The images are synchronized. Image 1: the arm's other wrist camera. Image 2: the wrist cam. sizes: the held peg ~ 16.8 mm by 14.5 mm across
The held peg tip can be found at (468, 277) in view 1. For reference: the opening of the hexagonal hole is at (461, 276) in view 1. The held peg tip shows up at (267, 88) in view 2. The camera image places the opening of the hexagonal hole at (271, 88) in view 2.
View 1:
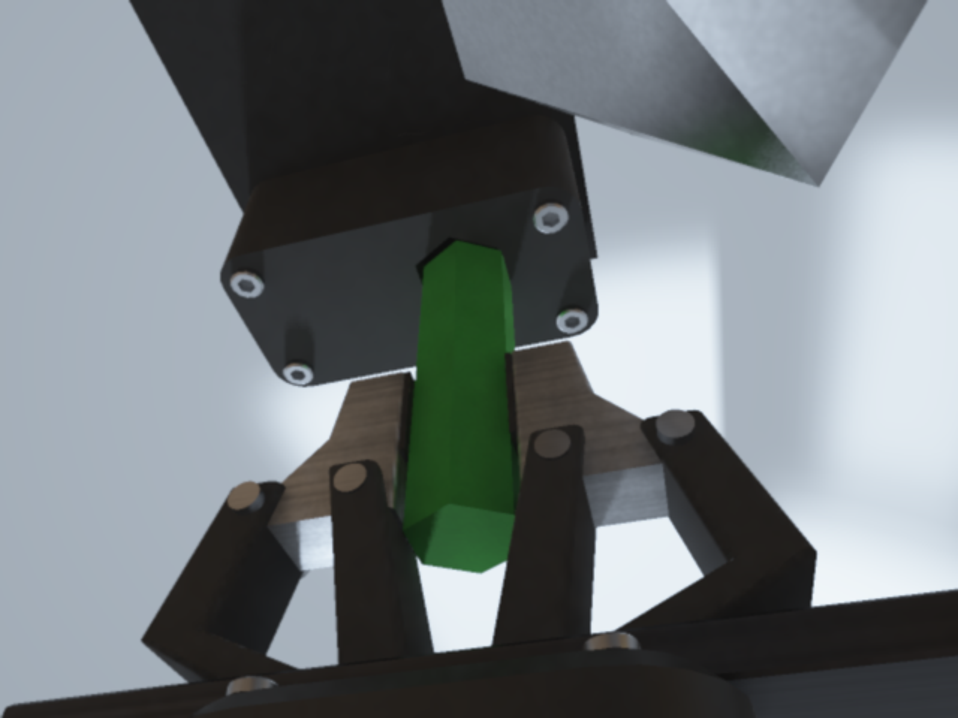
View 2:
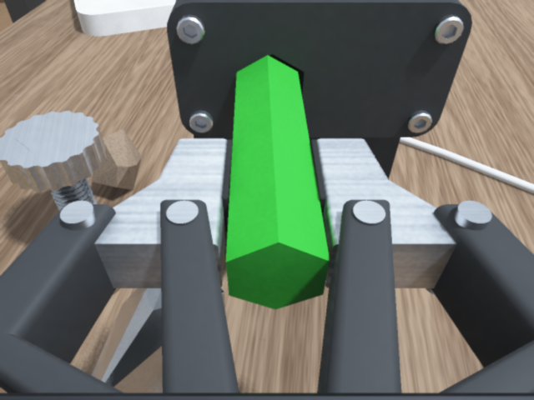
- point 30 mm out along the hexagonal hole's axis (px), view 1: (461, 392)
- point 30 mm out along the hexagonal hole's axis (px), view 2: (274, 165)
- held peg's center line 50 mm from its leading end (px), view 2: (275, 245)
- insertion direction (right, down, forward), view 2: [0.00, -0.69, 0.72]
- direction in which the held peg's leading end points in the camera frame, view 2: [-0.01, -0.69, 0.72]
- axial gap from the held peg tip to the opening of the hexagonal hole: 0.2 mm
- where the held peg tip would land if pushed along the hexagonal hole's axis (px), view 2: (267, 87)
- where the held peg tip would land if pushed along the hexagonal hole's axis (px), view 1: (468, 276)

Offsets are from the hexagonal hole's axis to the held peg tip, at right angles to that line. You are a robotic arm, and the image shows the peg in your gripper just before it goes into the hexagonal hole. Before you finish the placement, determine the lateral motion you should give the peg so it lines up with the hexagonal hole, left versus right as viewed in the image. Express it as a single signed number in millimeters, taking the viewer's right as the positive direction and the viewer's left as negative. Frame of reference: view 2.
+1.1 mm

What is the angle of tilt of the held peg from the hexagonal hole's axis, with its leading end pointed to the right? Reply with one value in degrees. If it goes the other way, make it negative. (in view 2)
-0.7
